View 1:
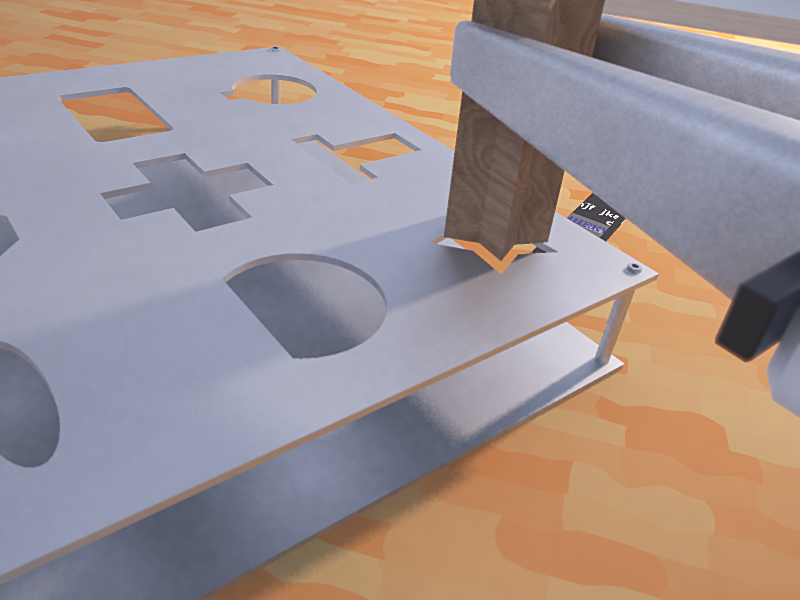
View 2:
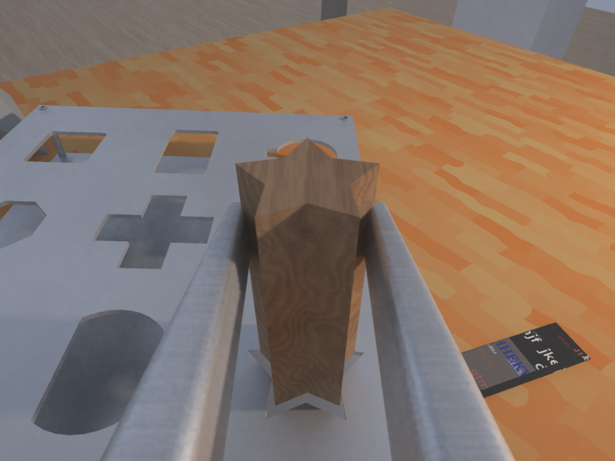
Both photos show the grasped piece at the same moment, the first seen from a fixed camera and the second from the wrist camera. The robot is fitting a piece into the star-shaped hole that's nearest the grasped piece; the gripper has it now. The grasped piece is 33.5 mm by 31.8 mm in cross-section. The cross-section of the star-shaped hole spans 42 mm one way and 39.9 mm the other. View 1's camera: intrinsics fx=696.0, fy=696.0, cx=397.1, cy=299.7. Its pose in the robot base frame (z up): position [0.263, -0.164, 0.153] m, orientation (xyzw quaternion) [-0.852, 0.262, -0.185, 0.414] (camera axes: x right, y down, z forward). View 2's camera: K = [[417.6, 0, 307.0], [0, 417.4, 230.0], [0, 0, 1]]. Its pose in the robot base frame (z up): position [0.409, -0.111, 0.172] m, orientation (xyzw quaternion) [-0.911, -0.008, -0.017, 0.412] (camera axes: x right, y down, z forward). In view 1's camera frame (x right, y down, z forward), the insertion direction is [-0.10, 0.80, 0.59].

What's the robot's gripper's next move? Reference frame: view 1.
It's lined up and straight, so slide it straight in.
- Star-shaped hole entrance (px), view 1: (491, 236)
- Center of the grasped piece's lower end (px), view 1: (493, 230)
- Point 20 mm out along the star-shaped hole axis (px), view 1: (503, 180)
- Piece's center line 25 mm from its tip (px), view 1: (506, 160)
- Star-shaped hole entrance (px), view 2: (306, 368)
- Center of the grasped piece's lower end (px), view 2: (307, 365)
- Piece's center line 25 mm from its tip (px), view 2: (307, 322)
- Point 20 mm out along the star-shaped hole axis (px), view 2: (308, 335)
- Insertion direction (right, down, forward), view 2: [-0.04, 0.75, 0.66]
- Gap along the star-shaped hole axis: 1.9 mm
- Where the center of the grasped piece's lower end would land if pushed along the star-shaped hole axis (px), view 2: (307, 368)
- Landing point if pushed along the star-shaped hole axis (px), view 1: (492, 235)
